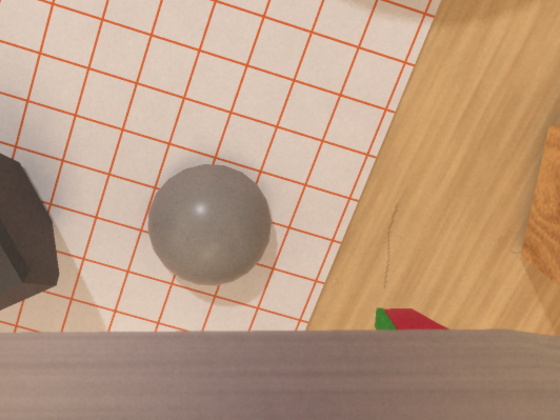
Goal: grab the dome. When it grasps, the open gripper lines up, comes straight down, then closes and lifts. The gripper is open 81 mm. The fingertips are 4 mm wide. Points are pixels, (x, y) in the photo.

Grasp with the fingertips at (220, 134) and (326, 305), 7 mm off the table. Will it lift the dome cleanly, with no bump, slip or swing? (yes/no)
no
